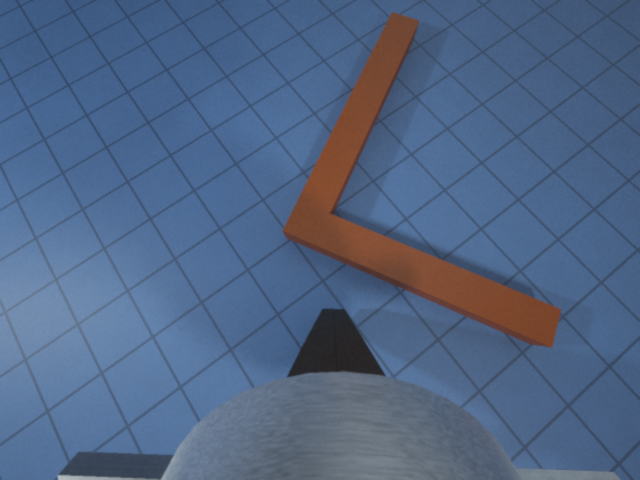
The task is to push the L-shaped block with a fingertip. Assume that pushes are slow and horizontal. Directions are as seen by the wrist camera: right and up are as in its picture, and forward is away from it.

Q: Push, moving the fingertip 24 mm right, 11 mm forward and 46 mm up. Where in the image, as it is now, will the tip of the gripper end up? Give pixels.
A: (378, 224)

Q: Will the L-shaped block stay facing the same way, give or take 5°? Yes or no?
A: Yes

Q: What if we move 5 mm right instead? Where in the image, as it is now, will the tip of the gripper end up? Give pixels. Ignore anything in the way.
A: (343, 317)

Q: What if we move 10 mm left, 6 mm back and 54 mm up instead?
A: (311, 204)
